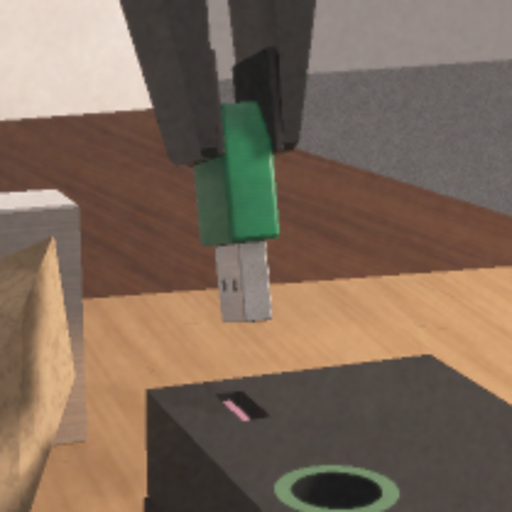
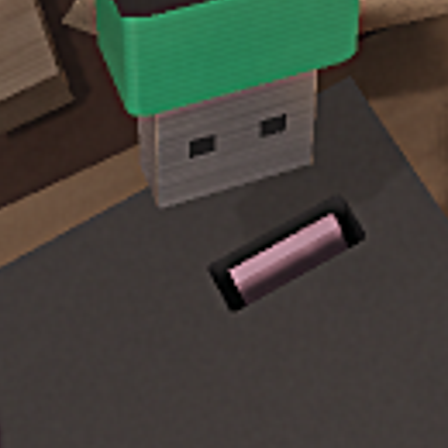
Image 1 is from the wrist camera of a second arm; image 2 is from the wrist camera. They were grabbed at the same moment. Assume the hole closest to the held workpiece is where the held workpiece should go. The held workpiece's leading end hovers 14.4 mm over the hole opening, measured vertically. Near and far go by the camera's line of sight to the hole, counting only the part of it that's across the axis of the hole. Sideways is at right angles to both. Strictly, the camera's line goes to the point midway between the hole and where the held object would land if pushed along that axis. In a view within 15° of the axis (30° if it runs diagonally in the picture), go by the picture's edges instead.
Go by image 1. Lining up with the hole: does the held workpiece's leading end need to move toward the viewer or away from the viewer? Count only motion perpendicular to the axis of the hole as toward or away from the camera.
Away
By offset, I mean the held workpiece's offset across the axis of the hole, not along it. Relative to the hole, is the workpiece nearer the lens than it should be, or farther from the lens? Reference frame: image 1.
Nearer
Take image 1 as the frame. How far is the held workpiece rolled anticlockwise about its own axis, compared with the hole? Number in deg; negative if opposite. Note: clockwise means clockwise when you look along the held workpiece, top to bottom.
-3
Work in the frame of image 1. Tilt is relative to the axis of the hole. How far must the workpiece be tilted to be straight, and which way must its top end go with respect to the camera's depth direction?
15 degrees, top end toward the camera
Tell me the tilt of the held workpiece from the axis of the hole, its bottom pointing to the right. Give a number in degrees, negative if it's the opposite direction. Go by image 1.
6
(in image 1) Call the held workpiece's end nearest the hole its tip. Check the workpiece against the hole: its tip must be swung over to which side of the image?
Left
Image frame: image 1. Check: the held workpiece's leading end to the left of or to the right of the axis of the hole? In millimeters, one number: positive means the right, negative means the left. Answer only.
1
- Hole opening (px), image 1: [242, 405]
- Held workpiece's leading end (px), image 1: [246, 321]
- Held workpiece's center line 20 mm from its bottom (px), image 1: [234, 189]
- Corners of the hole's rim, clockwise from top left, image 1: [213, 394], [242, 390], [271, 416], [242, 420]
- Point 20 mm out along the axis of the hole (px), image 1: [243, 283]
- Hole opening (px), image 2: [286, 252]
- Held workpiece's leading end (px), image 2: [226, 165]
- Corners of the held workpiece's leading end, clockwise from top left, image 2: [139, 164], [289, 121], [313, 165], [158, 211]
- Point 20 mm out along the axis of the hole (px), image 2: [224, 113]
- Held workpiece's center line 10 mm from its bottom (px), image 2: [226, 71]
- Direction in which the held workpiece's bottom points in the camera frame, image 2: [0.00, 0.78, 0.63]
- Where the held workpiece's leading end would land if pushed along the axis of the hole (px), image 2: [271, 260]
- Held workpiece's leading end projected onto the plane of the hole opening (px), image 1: [245, 408]
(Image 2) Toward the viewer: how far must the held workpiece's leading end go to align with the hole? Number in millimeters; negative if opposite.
0
